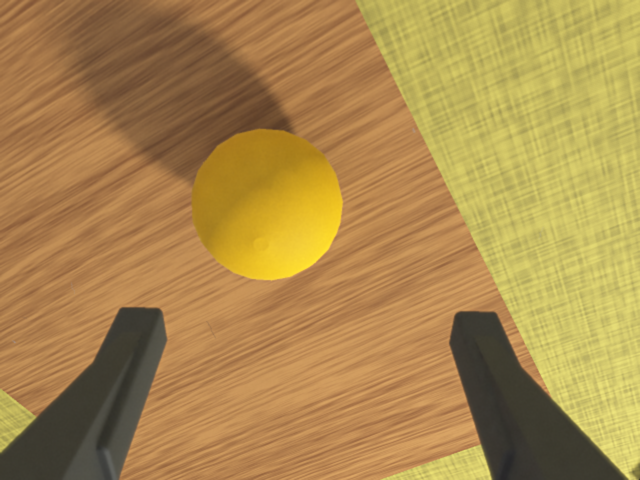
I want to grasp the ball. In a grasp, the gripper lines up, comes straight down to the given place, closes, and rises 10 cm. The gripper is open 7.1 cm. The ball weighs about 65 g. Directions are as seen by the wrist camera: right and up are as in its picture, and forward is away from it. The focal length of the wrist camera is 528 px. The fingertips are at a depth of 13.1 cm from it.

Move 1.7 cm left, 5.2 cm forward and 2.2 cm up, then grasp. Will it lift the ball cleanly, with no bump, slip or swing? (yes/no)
no

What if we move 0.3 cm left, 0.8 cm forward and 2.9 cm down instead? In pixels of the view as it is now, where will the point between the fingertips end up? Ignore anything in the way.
[300, 431]

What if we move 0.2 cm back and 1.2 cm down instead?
[308, 375]

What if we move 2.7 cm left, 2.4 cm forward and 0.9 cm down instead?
[217, 342]

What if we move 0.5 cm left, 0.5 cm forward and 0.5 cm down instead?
[290, 341]

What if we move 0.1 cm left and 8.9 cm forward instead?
[311, 290]

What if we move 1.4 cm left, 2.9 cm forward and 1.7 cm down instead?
[263, 366]
